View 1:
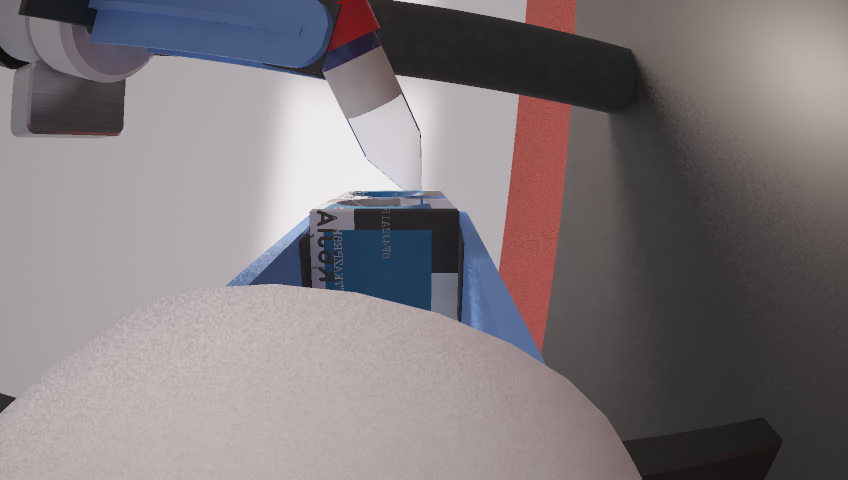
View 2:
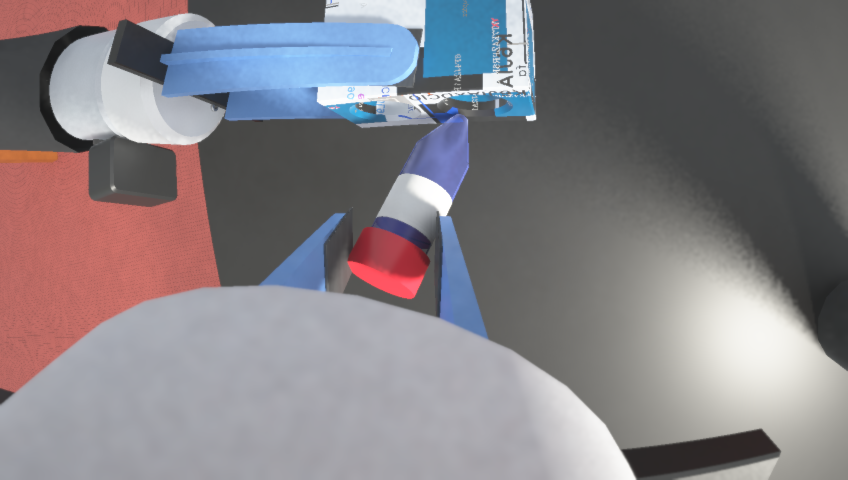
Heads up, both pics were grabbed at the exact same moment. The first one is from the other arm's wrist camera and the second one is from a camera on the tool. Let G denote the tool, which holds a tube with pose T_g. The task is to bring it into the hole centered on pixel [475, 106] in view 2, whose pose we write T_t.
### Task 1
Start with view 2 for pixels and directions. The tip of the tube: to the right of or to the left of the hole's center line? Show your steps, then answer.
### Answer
Tip at x=461, y=118, hole at x=475, y=106
Gap along the axis ≈ 1.4 mm
Pushed straight in, it lands at x=461, y=114
Its miss has a component of 13.4 px left
Scale that way ≈ 2.75 px/mm
Offset = 13.4 / 2.75 = 4.9 mm
Answer: left
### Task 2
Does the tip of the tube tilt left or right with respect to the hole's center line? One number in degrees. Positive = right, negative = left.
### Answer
+21
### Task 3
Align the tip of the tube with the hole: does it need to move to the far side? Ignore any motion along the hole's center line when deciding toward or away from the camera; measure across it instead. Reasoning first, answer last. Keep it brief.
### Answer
View 2: tip at x=461, y=118, hole at x=475, y=106
View 1: tip at x=415, y=191, hole at x=387, y=194
Let g be the gap along the axis, d the offset away from view 2's camera, and s the offset to the right in view 2
s ≈ -4.9 mm
In view 2 it looks 4.6 mm out along the axis: 0.95 g + 0.3 d = 4.6
In view 1 it looks 9.5 mm across the axis (right is positive): 0.97 d + 0.26 s = 9.5
Solving: g = 1.3 mm, d = 11.1 mm
Answer: no
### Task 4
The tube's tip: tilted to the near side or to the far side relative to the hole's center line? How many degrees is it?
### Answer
far side, 21°
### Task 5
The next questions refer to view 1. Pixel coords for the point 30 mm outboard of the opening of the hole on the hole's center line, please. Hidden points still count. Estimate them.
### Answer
x=387, y=111
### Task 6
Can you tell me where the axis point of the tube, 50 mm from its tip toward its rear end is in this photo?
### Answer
x=352, y=60
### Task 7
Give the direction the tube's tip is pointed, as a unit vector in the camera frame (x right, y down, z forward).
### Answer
[0.39, 0.81, 0.44]
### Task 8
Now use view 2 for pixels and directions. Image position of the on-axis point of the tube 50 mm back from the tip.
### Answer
x=403, y=231
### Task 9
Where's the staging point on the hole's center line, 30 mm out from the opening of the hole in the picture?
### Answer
x=474, y=190
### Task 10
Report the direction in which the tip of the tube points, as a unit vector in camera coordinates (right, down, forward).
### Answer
[0.41, -0.85, 0.32]
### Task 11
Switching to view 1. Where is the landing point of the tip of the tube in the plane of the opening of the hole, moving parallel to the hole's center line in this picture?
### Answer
x=415, y=195
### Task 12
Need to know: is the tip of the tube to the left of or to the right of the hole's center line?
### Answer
right
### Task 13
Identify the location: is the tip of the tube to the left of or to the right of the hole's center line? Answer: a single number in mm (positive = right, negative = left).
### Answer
+9.7
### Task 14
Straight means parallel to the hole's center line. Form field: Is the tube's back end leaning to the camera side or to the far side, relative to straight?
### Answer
The back end leans 18° to the camera side.
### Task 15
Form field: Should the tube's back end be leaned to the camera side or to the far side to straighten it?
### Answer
The back end should be leaned 18° to the far side.
